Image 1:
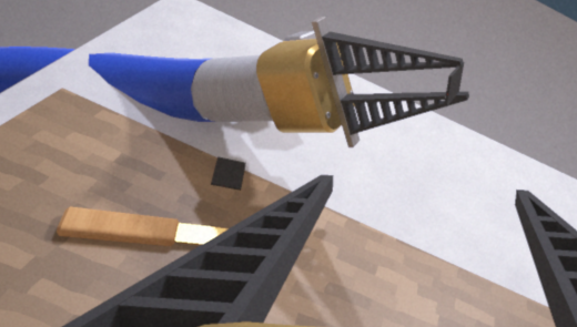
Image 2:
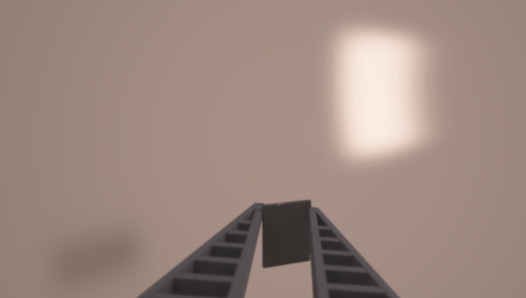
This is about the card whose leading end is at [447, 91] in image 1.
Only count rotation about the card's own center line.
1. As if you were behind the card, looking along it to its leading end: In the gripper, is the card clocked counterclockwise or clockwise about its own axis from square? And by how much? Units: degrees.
Counterclockwise, 18°
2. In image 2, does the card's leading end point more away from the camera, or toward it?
Away
